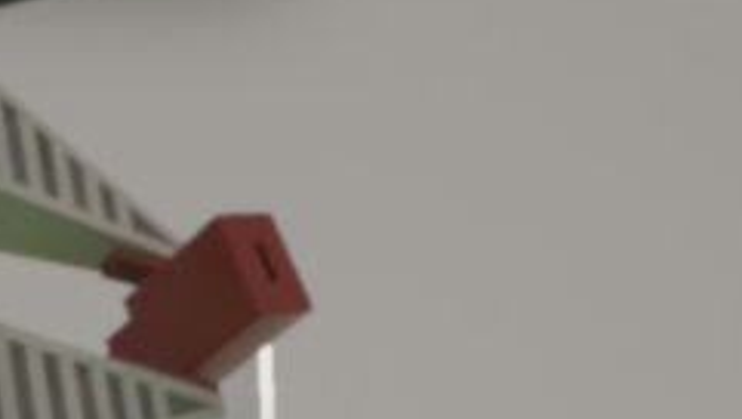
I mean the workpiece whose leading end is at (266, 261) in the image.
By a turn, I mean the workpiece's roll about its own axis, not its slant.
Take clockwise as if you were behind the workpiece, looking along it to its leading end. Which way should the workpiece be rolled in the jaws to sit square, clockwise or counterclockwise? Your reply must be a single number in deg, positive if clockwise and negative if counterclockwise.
-19
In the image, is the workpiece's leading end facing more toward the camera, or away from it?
toward
